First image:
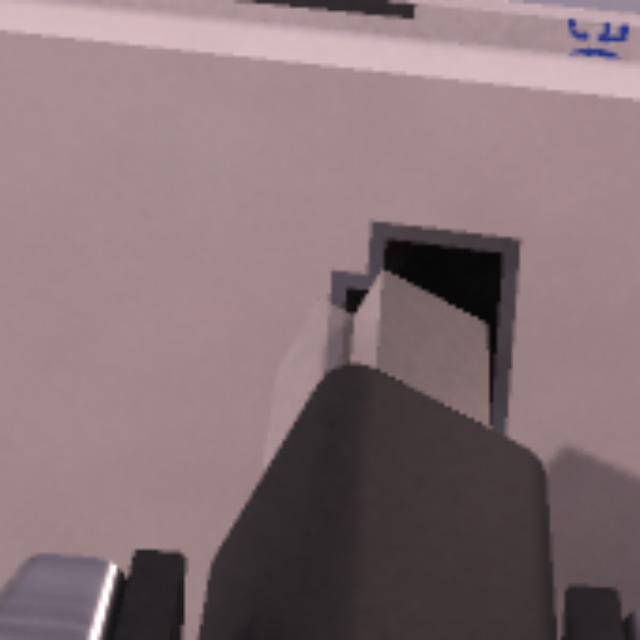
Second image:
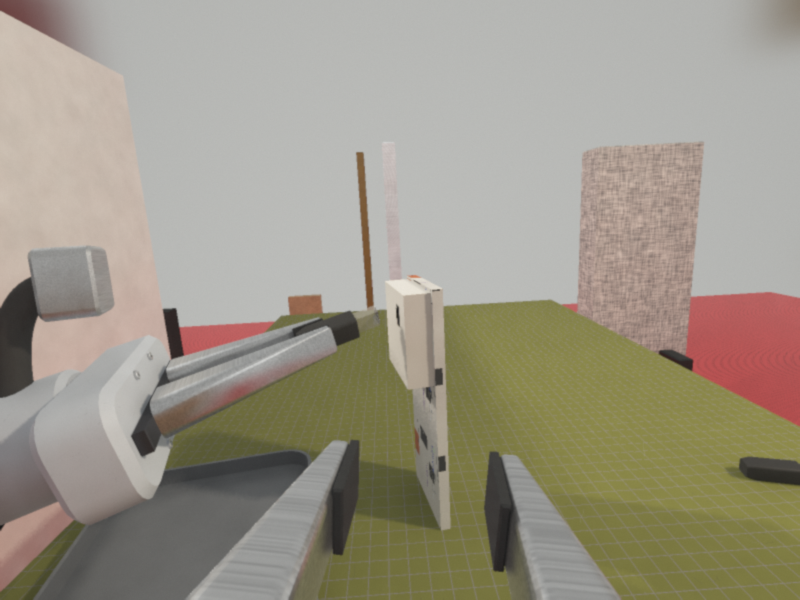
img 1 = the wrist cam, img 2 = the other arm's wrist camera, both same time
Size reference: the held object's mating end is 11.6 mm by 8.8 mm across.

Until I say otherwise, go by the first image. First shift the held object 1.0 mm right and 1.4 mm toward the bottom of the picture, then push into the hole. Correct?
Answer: Not yet. Swing the held object's back end 8 degrees left and 14 degrees toward the top of the picture, pivoting on its tip. Turn it 25 degrees counterclockwise, as seen from its back end. Then make that move, and slide it straight in.
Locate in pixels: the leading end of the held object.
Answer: (385, 376)
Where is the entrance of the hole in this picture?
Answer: (436, 345)
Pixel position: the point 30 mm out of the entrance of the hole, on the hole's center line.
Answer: (348, 492)
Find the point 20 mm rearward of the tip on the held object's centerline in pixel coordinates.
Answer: (373, 578)
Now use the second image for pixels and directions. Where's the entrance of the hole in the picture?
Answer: (398, 315)
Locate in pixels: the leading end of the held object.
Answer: (377, 315)
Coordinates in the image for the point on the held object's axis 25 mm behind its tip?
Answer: (340, 329)
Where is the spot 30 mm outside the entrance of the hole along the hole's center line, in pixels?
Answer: (351, 320)
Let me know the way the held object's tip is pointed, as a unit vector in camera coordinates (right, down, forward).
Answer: [0.90, -0.34, 0.29]
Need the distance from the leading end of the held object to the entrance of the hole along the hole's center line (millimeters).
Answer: 13.3 mm
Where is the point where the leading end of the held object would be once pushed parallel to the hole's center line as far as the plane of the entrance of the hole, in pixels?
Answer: (397, 313)
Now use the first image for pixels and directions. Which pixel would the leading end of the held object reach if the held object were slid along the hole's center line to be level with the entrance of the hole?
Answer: (421, 321)
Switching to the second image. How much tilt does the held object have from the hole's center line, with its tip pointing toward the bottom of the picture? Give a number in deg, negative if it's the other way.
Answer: -15
